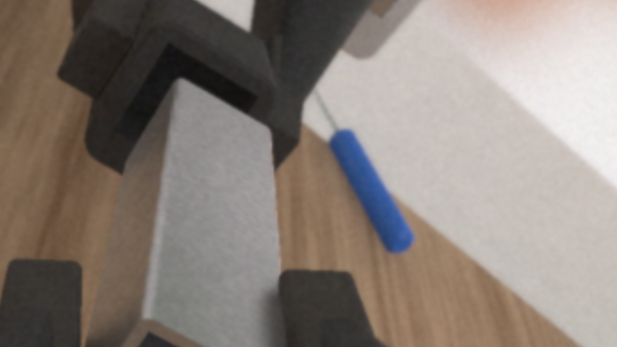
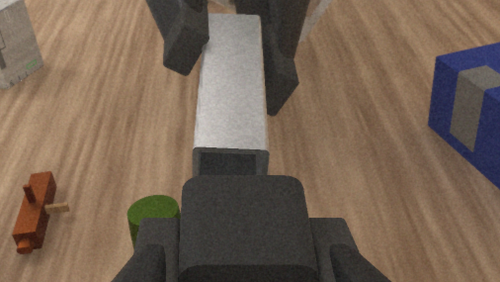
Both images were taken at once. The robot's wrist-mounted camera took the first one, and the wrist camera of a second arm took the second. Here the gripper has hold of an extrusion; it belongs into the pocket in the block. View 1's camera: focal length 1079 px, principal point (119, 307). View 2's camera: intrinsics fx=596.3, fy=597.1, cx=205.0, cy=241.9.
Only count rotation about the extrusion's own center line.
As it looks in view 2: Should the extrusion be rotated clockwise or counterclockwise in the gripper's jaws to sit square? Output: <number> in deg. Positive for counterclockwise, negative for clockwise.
-27
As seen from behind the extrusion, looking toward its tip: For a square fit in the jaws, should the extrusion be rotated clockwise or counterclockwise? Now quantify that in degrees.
27° counterclockwise
